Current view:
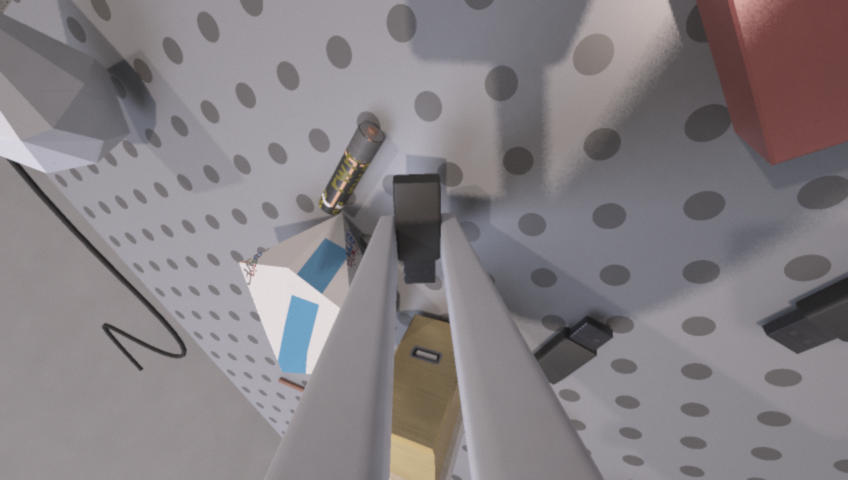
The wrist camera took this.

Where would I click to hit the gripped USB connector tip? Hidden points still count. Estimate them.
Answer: (419, 280)

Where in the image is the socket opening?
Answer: (426, 354)

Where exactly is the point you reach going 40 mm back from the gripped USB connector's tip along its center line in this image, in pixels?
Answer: (416, 186)

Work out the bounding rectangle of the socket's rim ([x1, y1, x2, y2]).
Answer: [411, 346, 440, 363]

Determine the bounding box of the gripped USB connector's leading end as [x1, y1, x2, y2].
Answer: [404, 275, 435, 284]

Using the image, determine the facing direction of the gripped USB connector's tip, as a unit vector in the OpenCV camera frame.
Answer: [0.02, 0.83, 0.56]

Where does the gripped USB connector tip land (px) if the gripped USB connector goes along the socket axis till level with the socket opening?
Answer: (423, 349)

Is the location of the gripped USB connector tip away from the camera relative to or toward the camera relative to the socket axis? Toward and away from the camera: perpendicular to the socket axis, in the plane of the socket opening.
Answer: away

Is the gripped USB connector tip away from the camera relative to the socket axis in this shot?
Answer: yes

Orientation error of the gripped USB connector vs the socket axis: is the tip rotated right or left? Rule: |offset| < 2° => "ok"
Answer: ok

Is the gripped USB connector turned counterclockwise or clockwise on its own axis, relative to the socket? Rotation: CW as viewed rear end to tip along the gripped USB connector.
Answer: counterclockwise

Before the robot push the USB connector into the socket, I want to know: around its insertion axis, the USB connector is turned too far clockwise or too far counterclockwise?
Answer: Too far counterclockwise
